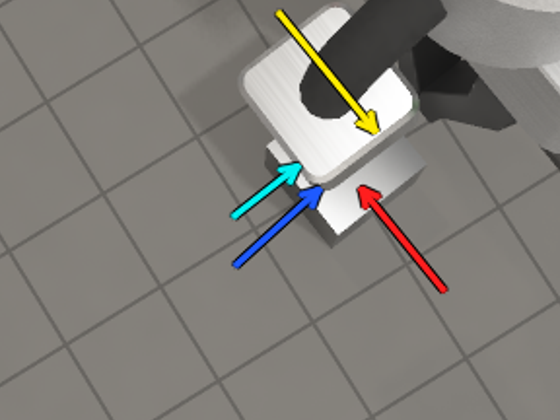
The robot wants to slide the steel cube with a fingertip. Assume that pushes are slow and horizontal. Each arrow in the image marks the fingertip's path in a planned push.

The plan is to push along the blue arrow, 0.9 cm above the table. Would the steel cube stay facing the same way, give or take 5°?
Yes
